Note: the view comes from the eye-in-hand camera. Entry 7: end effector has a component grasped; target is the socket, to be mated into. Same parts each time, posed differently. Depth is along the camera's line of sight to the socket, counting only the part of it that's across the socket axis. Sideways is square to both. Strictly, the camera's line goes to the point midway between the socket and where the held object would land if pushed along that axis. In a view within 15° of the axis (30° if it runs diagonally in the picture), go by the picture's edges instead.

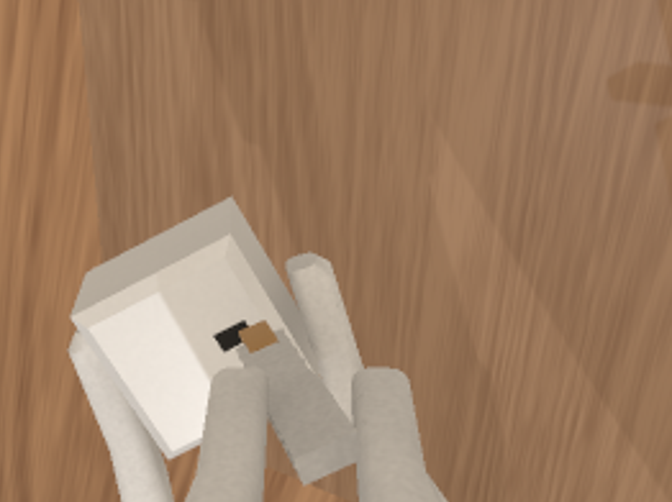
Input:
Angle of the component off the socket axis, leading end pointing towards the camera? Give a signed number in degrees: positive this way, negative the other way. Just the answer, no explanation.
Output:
-6
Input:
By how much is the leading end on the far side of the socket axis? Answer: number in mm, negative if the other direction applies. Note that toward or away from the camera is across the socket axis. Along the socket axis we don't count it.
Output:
-2
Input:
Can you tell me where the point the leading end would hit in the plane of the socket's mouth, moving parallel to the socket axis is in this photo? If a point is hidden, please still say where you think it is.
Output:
[253, 324]
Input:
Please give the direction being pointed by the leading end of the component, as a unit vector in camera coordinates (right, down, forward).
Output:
[-0.26, -0.25, 0.93]

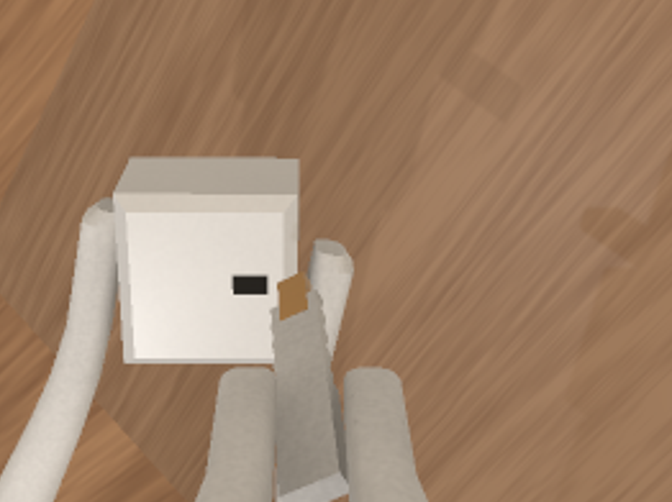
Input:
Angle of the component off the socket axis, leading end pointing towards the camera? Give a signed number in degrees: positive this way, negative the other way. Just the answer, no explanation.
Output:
11
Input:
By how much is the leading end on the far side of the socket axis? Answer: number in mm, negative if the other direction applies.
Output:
-3
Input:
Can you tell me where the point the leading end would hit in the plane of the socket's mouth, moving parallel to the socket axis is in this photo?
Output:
[294, 265]
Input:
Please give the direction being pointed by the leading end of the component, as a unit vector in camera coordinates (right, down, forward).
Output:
[-0.08, -0.54, 0.84]

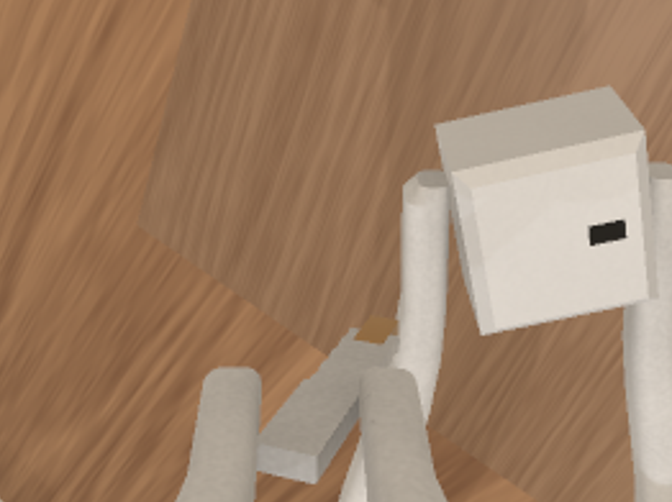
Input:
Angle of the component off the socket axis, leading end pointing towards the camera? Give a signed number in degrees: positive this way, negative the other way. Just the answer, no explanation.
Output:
-18
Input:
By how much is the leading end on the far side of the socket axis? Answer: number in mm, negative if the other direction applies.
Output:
0
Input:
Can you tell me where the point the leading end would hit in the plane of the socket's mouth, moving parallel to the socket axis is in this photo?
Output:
[382, 312]
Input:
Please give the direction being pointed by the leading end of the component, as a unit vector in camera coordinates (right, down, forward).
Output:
[0.34, -0.29, 0.89]
